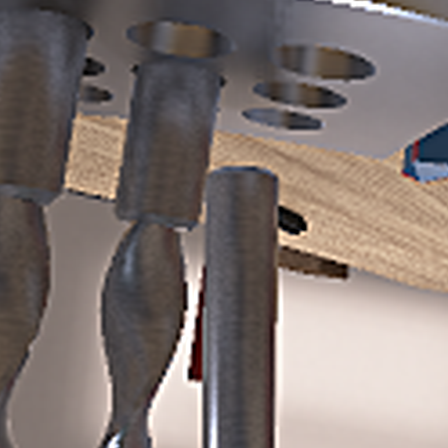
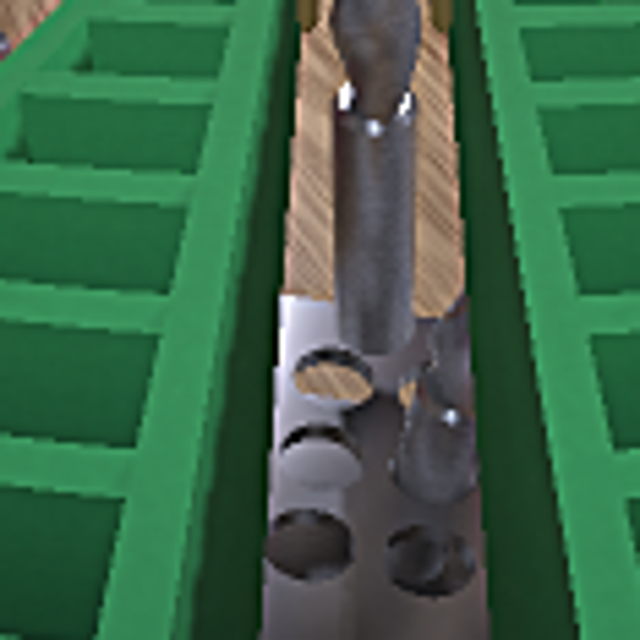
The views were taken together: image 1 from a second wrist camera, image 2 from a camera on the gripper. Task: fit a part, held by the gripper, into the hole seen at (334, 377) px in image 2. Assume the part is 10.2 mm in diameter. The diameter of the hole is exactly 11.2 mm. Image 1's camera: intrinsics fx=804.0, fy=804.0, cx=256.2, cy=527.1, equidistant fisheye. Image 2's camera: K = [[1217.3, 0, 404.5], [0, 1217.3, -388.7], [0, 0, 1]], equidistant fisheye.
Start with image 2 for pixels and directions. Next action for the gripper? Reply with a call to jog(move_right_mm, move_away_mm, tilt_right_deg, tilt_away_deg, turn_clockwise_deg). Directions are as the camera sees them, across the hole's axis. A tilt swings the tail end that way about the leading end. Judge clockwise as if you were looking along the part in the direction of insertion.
jog(-4.1, -3.0, 8, 2, 0)
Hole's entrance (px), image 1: (283, 119)
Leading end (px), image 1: (242, 171)
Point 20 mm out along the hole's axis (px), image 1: (261, 261)
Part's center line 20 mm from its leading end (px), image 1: (240, 313)
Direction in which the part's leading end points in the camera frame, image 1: [0.01, -0.97, -0.26]
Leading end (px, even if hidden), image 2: (374, 332)
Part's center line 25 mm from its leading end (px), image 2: (374, 202)
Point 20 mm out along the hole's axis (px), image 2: (352, 281)
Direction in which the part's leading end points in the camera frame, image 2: [-0.01, 0.97, 0.26]
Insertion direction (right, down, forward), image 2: [-0.15, 0.96, 0.24]
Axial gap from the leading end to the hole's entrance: 7.7 mm
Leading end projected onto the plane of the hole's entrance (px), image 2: (367, 367)
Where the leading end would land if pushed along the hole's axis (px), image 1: (250, 118)
